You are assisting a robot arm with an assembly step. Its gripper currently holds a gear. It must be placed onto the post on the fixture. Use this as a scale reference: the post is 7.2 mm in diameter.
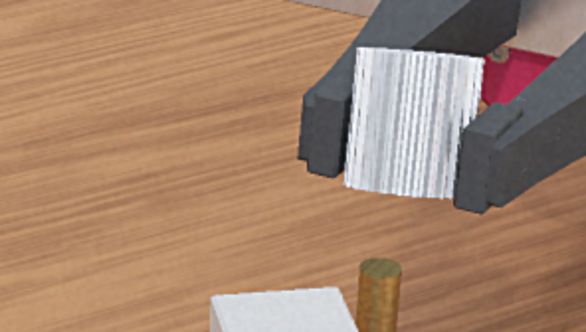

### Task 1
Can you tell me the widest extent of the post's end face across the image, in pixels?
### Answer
42 px
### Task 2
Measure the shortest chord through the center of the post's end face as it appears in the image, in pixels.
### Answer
21 px
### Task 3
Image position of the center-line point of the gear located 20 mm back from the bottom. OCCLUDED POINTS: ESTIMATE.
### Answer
(418, 71)
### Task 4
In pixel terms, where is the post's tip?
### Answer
(380, 267)
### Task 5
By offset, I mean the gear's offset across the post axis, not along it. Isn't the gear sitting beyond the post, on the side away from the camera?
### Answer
Yes
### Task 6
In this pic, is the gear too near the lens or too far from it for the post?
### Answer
Too far
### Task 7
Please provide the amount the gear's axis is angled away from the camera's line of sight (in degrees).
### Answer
85°
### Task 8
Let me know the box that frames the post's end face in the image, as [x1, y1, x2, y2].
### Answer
[359, 257, 401, 278]
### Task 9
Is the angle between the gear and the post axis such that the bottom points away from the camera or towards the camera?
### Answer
towards
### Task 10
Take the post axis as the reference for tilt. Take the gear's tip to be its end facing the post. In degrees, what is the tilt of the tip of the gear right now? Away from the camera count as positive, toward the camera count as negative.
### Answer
-22°
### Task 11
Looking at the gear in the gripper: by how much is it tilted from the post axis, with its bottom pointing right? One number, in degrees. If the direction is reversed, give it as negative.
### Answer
-1
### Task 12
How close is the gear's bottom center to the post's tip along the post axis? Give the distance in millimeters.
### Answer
11.2 mm
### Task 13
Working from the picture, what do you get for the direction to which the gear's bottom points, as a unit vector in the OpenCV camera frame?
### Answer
[-0.08, 0.97, 0.21]
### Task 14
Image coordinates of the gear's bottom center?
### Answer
(405, 189)
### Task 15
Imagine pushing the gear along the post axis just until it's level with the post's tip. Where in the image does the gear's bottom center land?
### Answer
(400, 247)
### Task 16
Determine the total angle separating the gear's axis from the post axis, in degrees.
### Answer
22°
